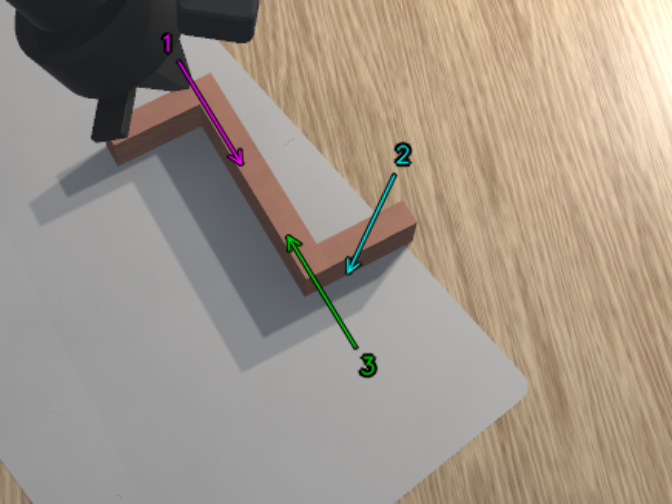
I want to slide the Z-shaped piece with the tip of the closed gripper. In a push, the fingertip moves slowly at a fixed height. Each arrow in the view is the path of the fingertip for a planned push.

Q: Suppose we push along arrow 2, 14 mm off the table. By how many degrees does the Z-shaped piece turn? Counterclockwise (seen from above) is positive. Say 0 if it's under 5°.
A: -21
